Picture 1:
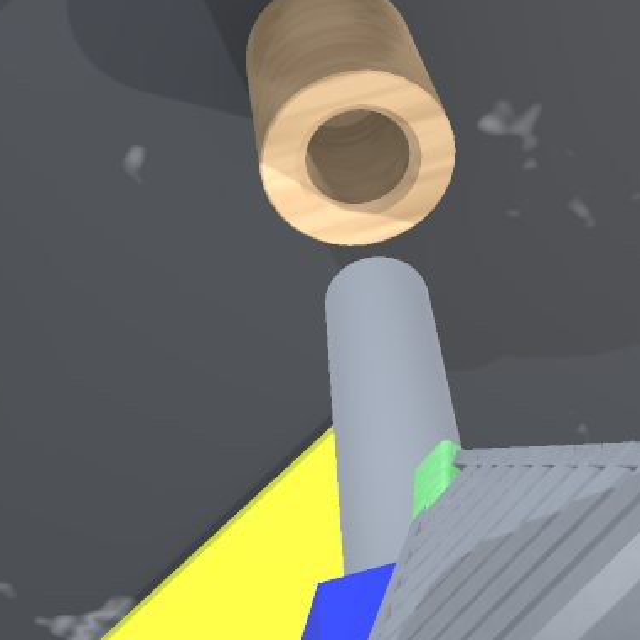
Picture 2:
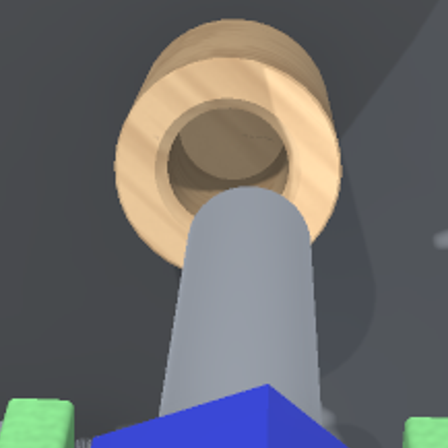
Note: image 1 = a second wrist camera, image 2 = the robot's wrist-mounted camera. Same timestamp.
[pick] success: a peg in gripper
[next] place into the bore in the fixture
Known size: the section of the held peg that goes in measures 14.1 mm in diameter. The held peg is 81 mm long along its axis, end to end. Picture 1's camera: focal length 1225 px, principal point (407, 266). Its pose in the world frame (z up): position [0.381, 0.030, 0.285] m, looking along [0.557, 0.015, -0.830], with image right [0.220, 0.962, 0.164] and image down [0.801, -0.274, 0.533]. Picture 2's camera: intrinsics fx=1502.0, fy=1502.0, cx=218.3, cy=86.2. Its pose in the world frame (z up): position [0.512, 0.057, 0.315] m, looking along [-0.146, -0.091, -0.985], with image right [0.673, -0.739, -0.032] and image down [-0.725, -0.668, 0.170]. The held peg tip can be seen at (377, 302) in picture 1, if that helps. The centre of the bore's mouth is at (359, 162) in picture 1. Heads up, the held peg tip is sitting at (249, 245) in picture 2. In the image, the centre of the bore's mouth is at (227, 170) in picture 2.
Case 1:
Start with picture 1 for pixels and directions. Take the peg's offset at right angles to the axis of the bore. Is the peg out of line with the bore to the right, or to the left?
left

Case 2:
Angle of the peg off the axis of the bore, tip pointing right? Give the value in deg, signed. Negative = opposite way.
3

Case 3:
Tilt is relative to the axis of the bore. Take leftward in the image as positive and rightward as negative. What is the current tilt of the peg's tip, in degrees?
-3°

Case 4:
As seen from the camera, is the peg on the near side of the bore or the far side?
far

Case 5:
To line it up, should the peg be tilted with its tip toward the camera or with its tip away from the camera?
Tilt it 4° with its tip toward the camera.

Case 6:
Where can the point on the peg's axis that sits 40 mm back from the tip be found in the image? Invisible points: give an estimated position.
(404, 494)

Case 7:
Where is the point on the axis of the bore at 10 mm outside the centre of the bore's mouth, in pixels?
(367, 193)

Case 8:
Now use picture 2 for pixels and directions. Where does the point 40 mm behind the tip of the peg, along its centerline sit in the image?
(241, 407)

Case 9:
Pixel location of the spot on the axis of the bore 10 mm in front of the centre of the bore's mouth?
(225, 187)

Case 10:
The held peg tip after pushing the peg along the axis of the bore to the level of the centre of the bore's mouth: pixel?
(252, 174)

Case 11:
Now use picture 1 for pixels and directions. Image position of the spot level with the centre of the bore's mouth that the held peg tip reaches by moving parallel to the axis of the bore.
(345, 177)
